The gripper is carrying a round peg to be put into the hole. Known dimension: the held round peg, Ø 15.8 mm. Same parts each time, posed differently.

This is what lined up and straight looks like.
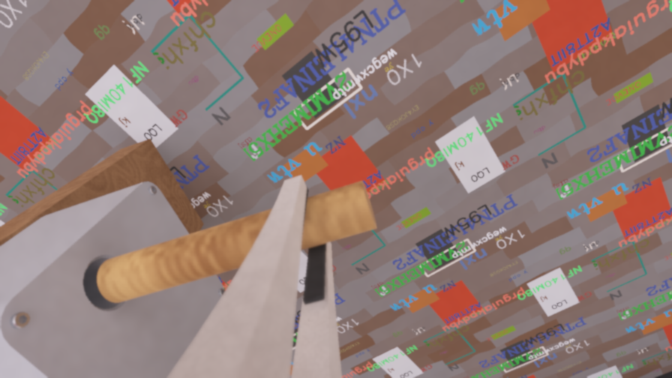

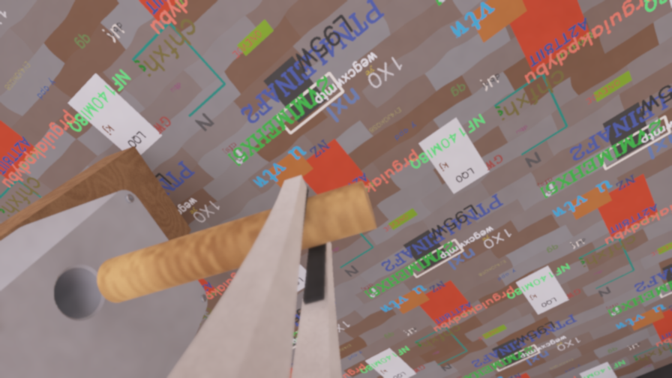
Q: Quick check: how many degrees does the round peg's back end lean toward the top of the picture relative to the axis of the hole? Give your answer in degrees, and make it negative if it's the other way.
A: -1

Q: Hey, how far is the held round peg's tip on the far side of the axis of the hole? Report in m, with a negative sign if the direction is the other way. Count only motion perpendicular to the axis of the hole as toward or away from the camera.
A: 0.0008
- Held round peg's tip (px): (116, 279)

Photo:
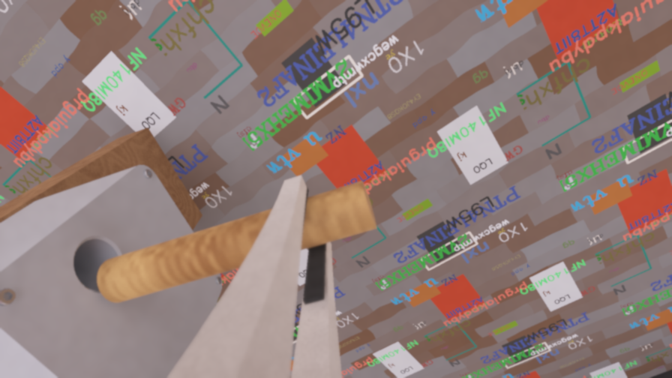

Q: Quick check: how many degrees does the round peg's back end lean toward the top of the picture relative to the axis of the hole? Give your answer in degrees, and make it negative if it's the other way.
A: 0

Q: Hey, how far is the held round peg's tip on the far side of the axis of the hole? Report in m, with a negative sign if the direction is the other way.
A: 0.0035
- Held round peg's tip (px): (116, 279)

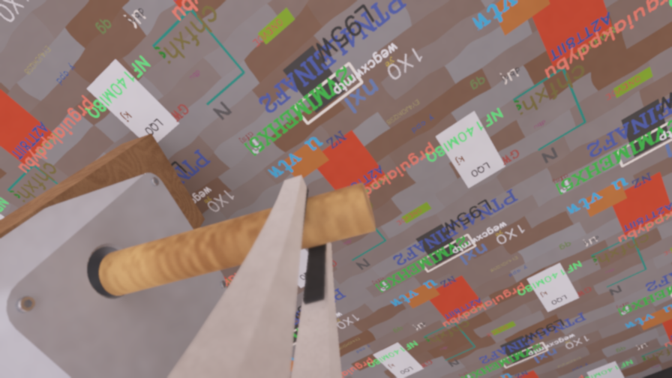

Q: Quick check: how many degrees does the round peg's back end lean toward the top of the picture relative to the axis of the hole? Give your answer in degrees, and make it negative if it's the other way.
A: -2

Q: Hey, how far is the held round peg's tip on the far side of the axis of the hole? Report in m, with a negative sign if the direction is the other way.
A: 0.0008
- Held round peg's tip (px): (118, 273)

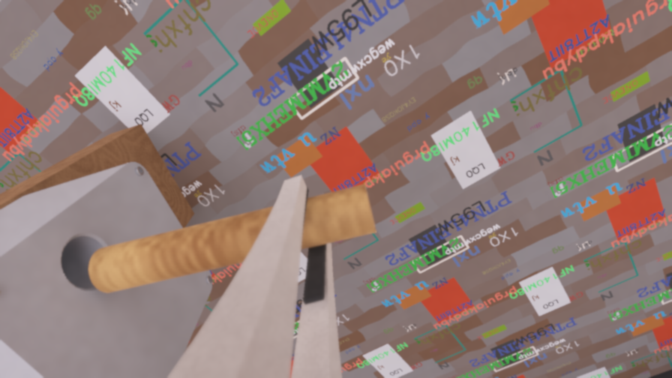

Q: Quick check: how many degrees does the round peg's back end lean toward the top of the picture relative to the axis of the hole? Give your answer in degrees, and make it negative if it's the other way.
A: -2

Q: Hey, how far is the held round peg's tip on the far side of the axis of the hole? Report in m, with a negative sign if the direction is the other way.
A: 0.0026
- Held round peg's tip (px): (108, 269)

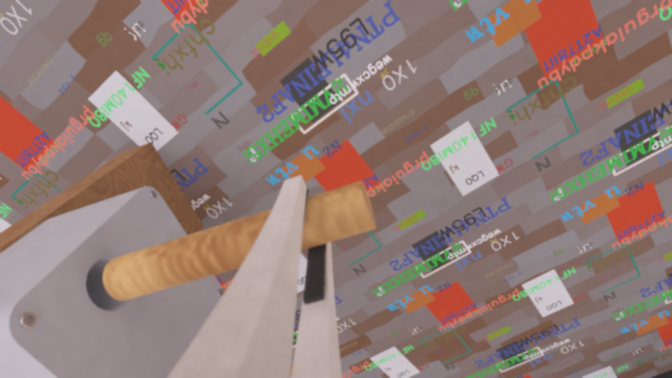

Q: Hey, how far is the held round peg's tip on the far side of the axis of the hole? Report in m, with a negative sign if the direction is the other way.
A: -0.0025
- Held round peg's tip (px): (122, 278)

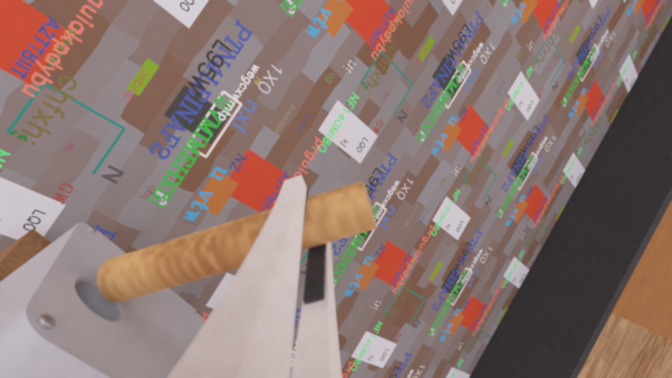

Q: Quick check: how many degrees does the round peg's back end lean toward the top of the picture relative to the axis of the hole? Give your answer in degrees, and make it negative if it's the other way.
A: -20

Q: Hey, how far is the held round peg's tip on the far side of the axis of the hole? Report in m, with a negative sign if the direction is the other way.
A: 0.0055
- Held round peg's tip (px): (116, 279)

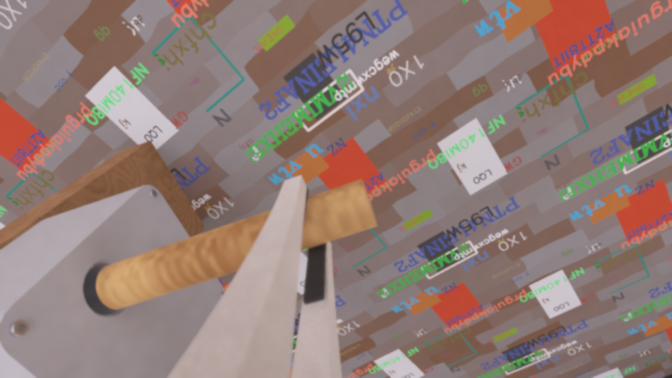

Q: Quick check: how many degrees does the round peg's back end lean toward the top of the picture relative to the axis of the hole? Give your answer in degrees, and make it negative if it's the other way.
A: 2

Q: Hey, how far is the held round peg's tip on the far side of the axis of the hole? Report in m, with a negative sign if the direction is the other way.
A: 0.0000
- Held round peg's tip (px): (115, 286)
